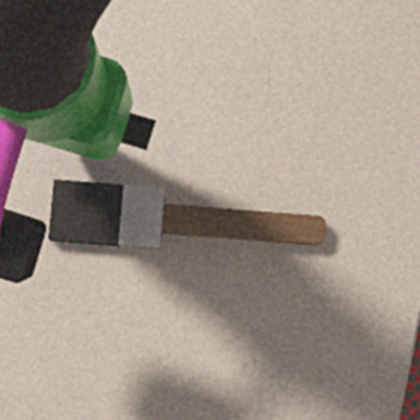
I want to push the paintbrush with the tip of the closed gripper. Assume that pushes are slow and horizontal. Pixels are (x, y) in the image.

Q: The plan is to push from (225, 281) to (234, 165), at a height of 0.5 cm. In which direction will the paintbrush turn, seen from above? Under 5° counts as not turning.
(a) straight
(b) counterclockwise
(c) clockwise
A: b
